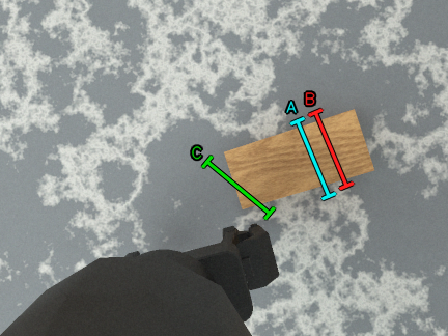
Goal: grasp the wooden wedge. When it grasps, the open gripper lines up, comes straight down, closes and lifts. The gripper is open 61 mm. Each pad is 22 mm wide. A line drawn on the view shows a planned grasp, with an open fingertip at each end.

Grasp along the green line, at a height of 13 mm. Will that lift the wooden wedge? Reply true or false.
false
